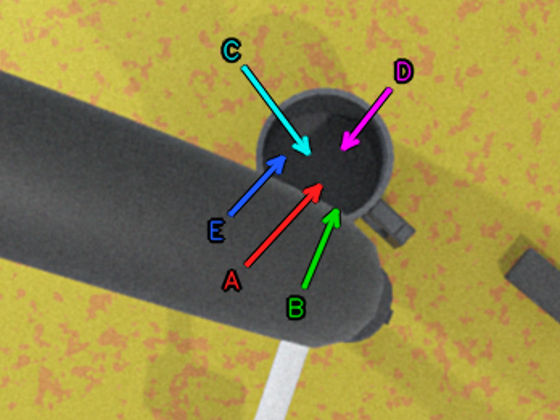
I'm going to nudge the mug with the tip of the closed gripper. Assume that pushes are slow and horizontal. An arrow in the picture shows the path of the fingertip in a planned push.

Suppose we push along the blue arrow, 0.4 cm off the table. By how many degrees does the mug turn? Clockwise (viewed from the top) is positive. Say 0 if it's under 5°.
21
